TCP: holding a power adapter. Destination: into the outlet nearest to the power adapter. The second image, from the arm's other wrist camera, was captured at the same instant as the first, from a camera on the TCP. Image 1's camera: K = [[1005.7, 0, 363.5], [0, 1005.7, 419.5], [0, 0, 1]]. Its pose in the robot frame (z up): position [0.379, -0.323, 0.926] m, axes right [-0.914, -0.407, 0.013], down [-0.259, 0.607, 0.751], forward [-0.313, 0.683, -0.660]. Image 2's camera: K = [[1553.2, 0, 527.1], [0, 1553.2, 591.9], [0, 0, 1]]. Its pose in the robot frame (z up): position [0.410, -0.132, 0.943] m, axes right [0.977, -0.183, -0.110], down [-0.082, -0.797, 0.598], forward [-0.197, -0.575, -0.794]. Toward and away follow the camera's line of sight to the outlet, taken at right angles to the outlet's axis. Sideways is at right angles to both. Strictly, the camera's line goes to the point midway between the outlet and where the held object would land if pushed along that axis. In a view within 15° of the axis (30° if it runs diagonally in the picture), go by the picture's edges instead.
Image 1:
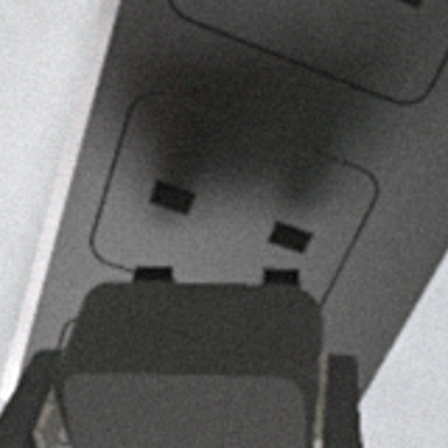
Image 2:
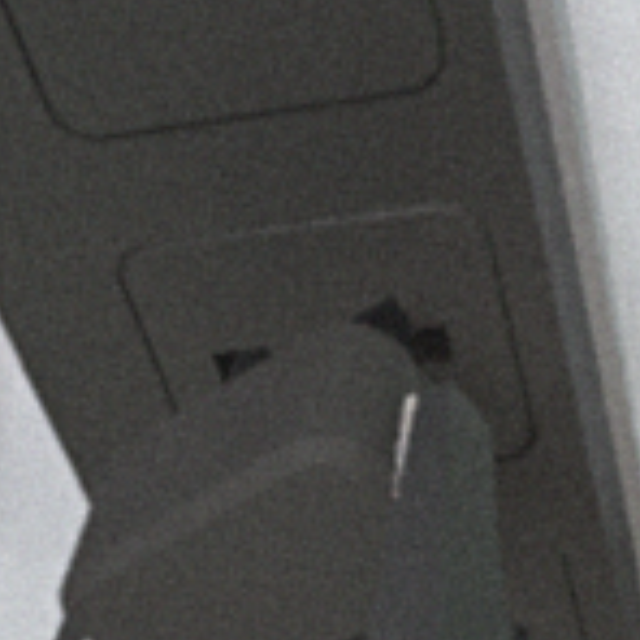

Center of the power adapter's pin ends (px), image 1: (219, 275)
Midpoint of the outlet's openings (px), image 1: (232, 218)
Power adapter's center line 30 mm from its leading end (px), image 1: (195, 384)
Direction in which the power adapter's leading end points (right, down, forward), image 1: [0.02, -0.67, 0.75]
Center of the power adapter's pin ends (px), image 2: (303, 366)
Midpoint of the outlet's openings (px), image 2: (332, 356)
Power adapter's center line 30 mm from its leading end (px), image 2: (265, 536)
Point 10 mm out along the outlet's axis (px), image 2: (316, 405)
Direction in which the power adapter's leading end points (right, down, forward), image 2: [0.02, -0.67, 0.75]
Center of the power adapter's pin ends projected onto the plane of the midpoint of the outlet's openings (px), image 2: (320, 317)
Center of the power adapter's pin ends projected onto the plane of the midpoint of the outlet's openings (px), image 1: (222, 242)
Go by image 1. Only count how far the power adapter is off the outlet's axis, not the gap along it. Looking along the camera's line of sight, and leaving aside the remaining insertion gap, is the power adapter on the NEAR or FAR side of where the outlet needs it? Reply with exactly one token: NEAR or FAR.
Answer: FAR
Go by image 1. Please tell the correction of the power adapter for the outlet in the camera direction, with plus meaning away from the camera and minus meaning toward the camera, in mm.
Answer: -5 mm
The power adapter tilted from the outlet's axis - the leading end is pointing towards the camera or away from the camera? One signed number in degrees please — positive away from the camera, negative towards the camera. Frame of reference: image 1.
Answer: 1
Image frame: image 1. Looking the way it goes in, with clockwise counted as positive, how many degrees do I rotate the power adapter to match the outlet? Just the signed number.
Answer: +23
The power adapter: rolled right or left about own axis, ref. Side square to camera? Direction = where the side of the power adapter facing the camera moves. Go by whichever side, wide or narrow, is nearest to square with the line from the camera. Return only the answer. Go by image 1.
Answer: Left
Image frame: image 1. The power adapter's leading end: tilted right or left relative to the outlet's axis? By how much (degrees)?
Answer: Right, 4°
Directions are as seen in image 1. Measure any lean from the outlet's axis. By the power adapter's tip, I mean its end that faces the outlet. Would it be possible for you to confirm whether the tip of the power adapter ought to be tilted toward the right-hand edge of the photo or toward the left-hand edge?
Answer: It ought to be tilted toward the left-hand edge.
